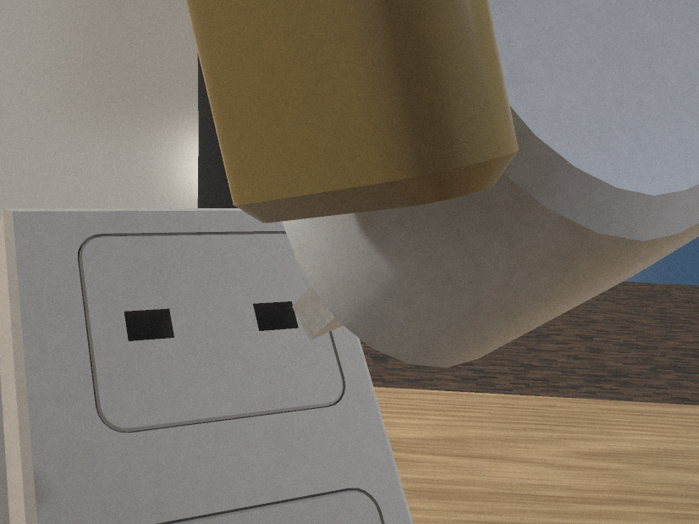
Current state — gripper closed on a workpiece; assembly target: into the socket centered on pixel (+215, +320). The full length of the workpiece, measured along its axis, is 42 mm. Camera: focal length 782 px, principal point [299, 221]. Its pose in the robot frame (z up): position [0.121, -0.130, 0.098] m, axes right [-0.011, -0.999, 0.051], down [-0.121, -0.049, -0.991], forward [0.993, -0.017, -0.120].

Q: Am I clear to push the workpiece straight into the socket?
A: No. Roll the workpiece 17° clockwise, as seen from its tail end. Shift the workpiece 8.8 mm left and 14.3 mm toward the top of the picture. Then slide it straight in.
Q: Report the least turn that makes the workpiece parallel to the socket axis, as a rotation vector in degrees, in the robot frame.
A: [-1, 2, 0]
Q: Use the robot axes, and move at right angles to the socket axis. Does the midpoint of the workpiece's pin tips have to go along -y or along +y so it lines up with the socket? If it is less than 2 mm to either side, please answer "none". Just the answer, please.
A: +y
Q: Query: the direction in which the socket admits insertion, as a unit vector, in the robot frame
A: [0.71, 0.34, -0.62]
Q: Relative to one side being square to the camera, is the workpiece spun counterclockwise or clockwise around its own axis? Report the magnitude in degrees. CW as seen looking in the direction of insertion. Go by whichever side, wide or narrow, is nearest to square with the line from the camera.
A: 14° clockwise
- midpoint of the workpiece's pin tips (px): [397, 283]
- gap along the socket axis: 44.4 mm
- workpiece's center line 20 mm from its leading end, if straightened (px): [498, 187]
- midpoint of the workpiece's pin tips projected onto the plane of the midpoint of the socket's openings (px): [263, 411]
